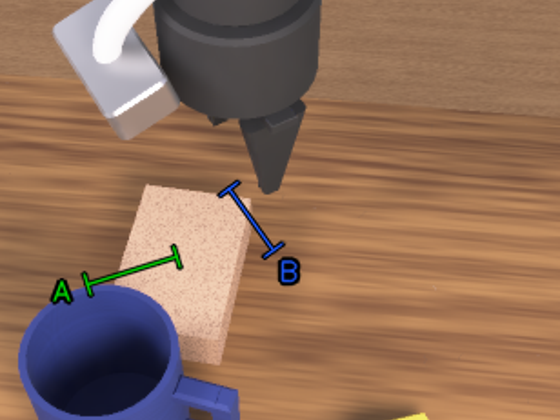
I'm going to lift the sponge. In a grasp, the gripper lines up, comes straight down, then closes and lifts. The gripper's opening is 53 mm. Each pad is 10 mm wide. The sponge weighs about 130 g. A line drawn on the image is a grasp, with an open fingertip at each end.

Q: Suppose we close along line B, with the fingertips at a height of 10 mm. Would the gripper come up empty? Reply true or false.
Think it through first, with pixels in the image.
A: Open fingertips: [229, 188] and [273, 250]
Way in: clear.
The fingers overlap it by 17 mm from their tips.
They meet a corner or a slope.
That's too steep for friction to hold.
Answer: true
